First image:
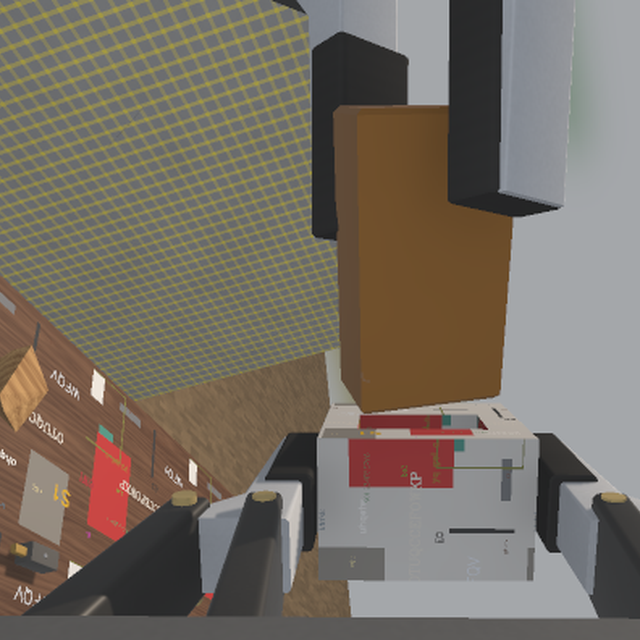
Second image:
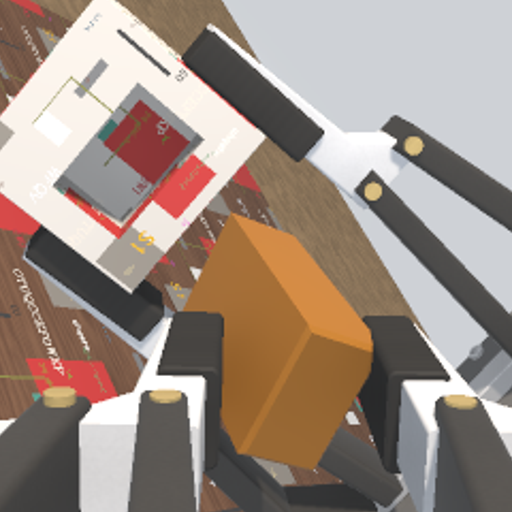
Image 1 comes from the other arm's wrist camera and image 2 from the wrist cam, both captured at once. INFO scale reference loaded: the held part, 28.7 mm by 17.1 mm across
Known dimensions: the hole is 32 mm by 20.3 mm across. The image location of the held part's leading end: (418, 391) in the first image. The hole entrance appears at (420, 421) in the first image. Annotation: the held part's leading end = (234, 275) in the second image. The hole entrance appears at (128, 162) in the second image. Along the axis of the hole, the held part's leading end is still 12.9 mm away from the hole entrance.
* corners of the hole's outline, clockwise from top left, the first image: (359, 414), (477, 414), (488, 429), (357, 429)
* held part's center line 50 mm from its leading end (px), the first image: (423, 131)
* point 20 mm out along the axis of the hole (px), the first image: (421, 344)
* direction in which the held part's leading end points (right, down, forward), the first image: [0.01, 0.91, 0.42]
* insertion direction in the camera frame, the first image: [0.00, 0.99, 0.17]
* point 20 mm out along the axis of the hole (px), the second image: (125, 178)
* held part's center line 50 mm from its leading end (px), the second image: (305, 392)
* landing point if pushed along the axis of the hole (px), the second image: (230, 260)
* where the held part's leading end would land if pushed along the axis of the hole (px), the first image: (417, 452)
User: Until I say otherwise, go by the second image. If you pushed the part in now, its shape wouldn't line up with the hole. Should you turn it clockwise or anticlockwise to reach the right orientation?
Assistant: Turn it clockwise.
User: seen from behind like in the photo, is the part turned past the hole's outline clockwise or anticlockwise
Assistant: anticlockwise
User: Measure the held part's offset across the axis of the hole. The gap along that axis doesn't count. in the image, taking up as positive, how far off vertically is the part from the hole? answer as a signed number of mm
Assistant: -24.8 mm
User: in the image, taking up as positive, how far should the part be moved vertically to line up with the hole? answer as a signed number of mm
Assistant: +24.8 mm
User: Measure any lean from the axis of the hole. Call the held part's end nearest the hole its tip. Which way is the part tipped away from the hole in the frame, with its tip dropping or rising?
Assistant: rising
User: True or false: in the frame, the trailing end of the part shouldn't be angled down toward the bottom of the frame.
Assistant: True
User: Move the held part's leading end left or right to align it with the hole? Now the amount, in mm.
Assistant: left, 24.2 mm
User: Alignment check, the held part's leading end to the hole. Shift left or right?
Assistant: left
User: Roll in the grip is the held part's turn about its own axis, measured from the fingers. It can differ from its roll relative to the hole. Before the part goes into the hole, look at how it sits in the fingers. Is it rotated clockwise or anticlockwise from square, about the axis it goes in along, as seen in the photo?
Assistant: It's rotated clockwise from square.
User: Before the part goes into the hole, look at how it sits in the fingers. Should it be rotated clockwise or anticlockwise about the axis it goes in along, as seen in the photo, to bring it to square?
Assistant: It should be rotated anticlockwise.
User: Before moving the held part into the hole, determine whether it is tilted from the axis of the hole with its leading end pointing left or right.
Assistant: left
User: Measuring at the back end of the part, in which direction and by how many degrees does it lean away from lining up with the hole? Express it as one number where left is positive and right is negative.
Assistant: -11.0°
